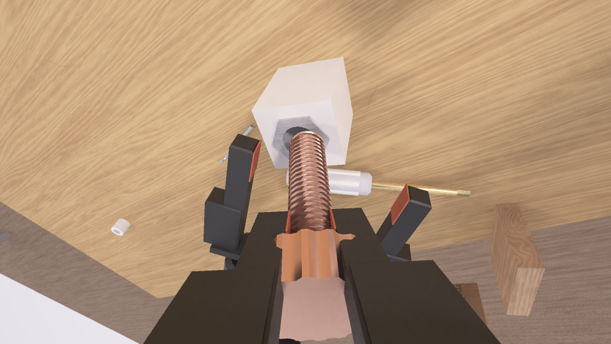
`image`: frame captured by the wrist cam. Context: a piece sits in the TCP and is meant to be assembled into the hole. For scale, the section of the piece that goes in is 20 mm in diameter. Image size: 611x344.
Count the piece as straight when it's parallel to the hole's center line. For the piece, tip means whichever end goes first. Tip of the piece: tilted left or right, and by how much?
Left by 12.2°

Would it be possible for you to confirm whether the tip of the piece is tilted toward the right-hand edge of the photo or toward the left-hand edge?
It is tilted toward the left-hand edge.

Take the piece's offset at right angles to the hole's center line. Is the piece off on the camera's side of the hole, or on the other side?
the camera's side

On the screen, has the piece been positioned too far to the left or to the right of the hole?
It has been positioned too far to the right.

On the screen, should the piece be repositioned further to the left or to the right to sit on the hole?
It should be repositioned further to the left.

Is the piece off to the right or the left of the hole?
It's off to the right.

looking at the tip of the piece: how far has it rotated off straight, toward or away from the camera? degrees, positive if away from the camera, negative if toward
+3.9°

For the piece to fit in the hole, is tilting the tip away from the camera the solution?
No
